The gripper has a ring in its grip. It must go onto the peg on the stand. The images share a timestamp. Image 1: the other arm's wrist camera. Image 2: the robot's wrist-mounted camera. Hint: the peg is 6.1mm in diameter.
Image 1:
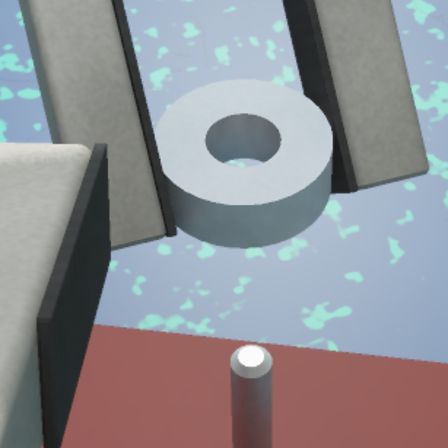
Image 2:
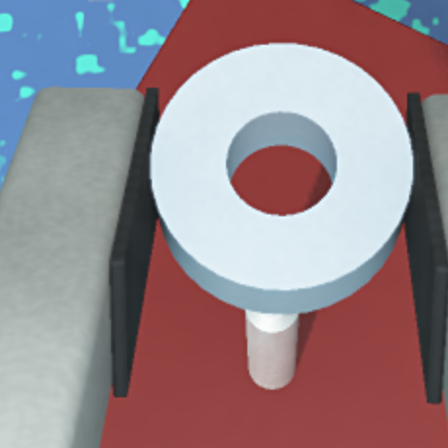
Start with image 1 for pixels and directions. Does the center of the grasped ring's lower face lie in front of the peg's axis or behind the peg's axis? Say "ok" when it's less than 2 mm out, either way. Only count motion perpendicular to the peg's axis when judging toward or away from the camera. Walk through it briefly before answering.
Image 1: leading end at [243, 184], peg at [251, 356]
Image 2: leading end at [281, 194], peg at [272, 302]
Let g be the gap along the axis, d the offset away from image 1's camera, and s the offset to the right in image 1
s ≈ -0.7 mm
In image 1 it looks 22.1 mm out along the axis: 0.61 g + 0.79 d = 22.1
In image 2 it looks 9.7 mm out along the axis: 0.27 g - 0.92 d + 0.3 s = 9.7
Solving: g = 36.4 mm, d = -0.1 mm
So: ok
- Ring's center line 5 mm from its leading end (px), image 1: [243, 157]
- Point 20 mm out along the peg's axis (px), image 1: [250, 266]
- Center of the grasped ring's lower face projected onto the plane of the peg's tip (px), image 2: [278, 302]
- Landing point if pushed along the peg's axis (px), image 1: [246, 357]
